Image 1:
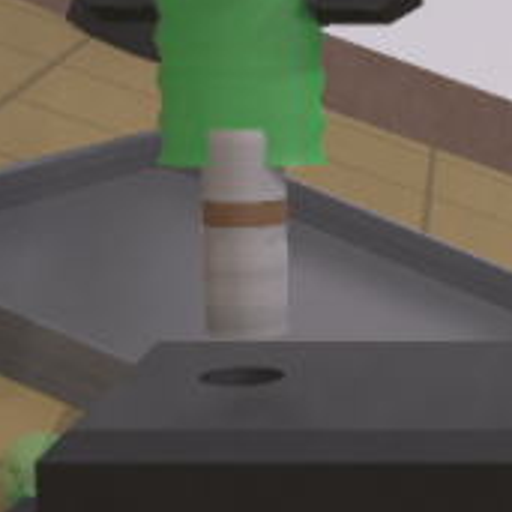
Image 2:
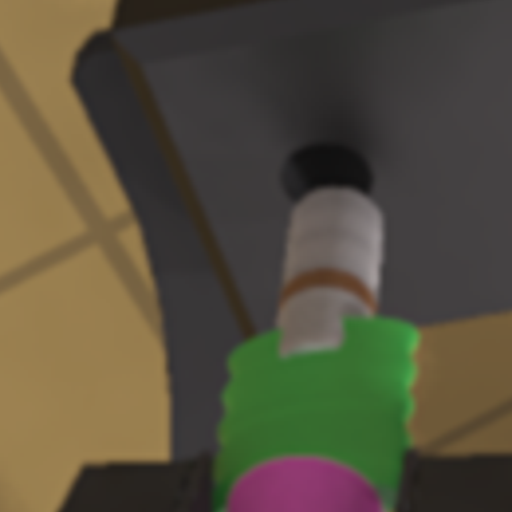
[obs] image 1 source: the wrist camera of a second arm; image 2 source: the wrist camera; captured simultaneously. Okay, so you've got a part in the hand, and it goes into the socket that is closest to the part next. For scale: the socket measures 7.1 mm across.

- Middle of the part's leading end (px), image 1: (247, 332)
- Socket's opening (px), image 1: (241, 376)
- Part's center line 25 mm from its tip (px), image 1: (239, 31)
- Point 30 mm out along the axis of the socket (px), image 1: (230, 19)
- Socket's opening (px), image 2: (326, 178)
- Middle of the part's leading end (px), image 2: (337, 221)
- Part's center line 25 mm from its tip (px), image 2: (311, 460)
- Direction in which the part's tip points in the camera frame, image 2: [-0.01, -0.60, 0.80]
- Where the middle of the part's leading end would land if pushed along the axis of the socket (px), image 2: (340, 185)
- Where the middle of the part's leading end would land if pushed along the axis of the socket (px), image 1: (248, 379)

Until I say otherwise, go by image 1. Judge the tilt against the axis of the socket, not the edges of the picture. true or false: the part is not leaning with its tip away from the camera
true

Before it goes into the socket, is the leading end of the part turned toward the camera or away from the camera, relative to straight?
toward

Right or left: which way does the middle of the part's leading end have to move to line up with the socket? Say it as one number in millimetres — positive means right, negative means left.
-0.6

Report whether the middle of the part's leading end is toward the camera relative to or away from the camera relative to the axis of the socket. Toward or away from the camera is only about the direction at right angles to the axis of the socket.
Toward

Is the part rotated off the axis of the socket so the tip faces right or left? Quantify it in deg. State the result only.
0°

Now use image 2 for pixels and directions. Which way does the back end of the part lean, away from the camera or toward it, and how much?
Toward the camera, 2 degrees.
